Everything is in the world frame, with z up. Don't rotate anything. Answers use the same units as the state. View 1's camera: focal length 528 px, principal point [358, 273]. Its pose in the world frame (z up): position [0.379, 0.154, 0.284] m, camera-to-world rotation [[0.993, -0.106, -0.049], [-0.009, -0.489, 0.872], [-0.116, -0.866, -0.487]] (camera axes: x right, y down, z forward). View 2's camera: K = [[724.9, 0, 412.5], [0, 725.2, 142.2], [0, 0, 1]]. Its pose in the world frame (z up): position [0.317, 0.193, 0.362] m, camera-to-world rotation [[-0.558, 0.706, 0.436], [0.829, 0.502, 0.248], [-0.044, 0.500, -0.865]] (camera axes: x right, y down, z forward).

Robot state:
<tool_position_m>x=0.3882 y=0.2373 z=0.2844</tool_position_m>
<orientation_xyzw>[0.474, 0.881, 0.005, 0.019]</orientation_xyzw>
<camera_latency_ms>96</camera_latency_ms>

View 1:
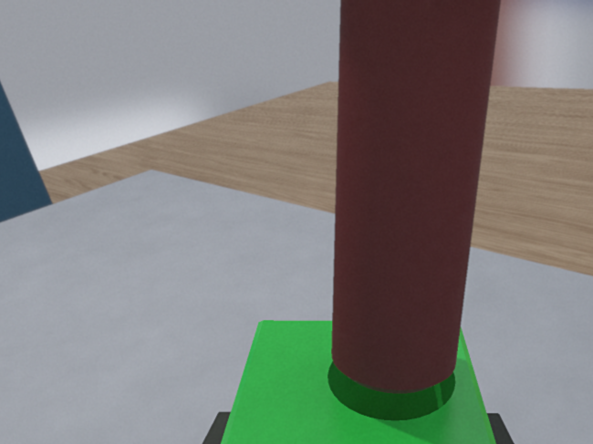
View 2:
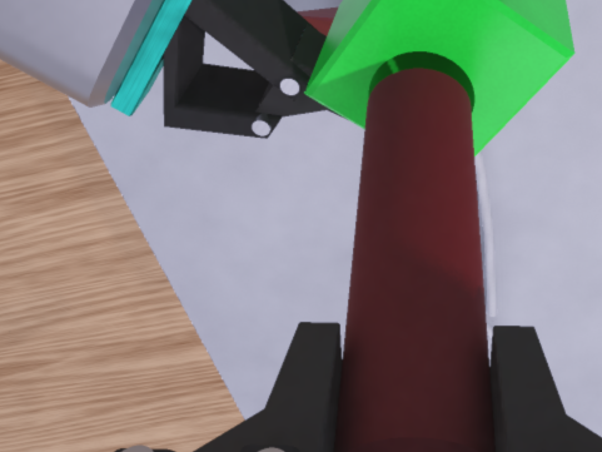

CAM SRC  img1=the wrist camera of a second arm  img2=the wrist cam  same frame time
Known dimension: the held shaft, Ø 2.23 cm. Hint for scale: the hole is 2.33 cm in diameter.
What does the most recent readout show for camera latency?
96 ms

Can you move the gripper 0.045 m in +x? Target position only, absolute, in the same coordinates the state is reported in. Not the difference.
x=0.4332 y=0.2373 z=0.2844

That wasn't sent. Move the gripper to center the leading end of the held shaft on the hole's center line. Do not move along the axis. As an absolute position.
x=0.3880 y=0.2376 z=0.2844
